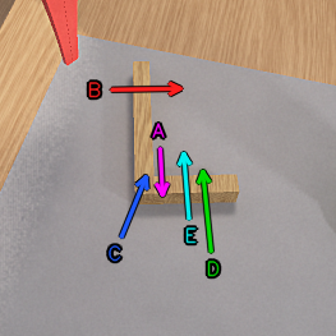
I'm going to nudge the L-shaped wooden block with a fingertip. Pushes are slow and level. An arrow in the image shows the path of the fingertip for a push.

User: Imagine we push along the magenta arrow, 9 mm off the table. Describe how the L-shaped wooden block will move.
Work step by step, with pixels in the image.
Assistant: The push goes from (160, 148) to (162, 194).
In the image, it goes mostly down.
The center of mass is at (159, 147).
The push's line passes through the center of mass.
Pushing down, through the center of mass, slides it with almost no turn.
Answer: It slides along with almost no turn.
